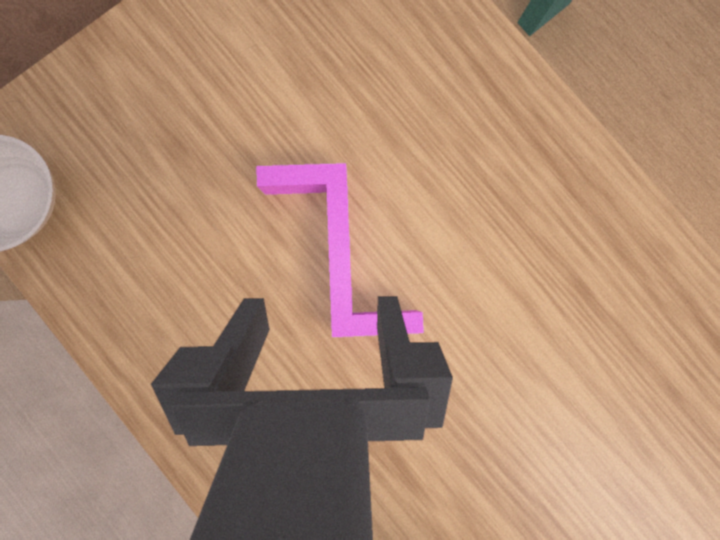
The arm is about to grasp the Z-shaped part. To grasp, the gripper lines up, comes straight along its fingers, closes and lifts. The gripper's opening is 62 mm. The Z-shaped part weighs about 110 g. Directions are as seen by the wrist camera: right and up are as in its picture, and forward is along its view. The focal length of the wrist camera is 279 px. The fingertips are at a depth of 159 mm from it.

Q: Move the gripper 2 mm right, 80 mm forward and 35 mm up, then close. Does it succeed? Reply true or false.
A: false

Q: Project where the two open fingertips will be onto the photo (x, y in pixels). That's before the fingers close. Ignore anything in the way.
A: [301, 257] and [373, 256]

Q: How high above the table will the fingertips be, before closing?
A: 30 mm

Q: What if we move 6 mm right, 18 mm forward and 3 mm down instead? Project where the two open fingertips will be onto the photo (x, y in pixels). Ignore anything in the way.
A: [286, 312] and [383, 310]

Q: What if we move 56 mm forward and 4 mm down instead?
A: [291, 306] and [372, 304]

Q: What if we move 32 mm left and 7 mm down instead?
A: [211, 324] and [321, 322]

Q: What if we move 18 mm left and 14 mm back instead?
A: [224, 316] and [343, 314]

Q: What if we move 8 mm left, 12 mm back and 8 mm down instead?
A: [244, 330] and [362, 328]

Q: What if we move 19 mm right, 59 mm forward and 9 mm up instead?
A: [316, 288] and [395, 287]

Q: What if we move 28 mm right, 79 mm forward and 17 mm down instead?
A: [331, 317] and [404, 316]

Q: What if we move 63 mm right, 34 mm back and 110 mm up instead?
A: [383, 78] and [520, 78]
